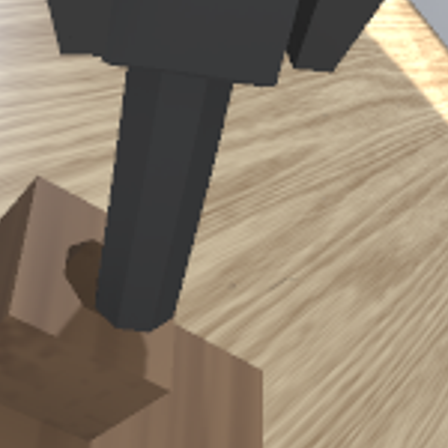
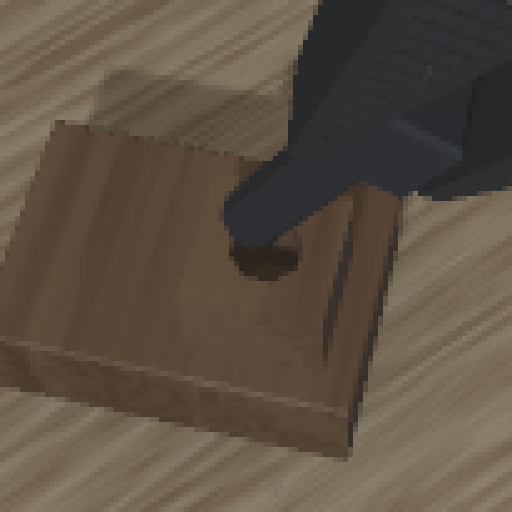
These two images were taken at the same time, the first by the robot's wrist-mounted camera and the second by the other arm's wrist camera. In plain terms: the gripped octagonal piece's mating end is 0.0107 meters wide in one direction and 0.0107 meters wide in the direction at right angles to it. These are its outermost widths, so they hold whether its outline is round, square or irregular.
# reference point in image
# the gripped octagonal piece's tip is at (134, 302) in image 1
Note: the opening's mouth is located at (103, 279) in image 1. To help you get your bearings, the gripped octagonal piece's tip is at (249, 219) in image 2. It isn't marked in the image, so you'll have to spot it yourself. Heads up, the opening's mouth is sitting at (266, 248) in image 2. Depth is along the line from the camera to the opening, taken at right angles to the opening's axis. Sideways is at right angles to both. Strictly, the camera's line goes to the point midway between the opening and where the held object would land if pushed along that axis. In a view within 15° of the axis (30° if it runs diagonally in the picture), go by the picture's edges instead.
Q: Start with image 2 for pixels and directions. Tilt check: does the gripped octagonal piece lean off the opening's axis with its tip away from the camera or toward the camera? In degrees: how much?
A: Away, 12°

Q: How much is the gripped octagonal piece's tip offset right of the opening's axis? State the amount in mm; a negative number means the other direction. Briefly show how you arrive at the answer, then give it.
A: Tip at (249, 219), opening at (266, 248)
Gap along the axis ≈ 2.5 mm
Pushed straight in, it lands at (249, 226)
Its miss has a component of 14.5 px left
Scale that way ≈ 5.76 px/mm
Offset = 14.5 / 5.76 = 2.5 mm
Answer: -2.5

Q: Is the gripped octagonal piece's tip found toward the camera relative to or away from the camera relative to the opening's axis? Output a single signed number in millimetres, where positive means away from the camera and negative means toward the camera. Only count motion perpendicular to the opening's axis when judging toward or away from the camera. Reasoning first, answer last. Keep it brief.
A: Image 2: tip at (249, 219), opening at (266, 248)
Image 1: tip at (134, 302), opening at (103, 279)
Let g be the gap along the axis, d the offset away from image 2's camera, and s the offset to the right in image 2
s ≈ -2.5 mm
In image 2 it looks 5.2 mm out along the axis: 0.47 g + 0.88 d + 0.01 s = 5.2
In image 1 it looks 1.1 mm out along the axis: 0.75 g - 0.44 d - 0.5 s = 1.1
Solving: g = 2.5 mm, d = 4.6 mm
Answer: 4.6

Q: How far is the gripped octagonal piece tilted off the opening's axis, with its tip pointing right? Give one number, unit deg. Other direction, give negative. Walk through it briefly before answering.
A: Tip at (249, 219)
30 mm back along its center line: (328, 159)
If it were straight, that would be at (240, 124)
The difference has a component of 84.6 px right
At about 6.4 px/mm, that's 84.6 / 6.4 = 13.2 mm
Its tail end leans asin(13.2 / 30) = 26° that way, so its tip points left
Answer: -26
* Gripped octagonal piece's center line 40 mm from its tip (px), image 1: (183, 51)
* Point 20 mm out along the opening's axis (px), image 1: (194, 200)
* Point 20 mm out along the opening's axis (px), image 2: (261, 189)
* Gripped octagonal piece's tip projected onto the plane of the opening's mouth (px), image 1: (123, 311)
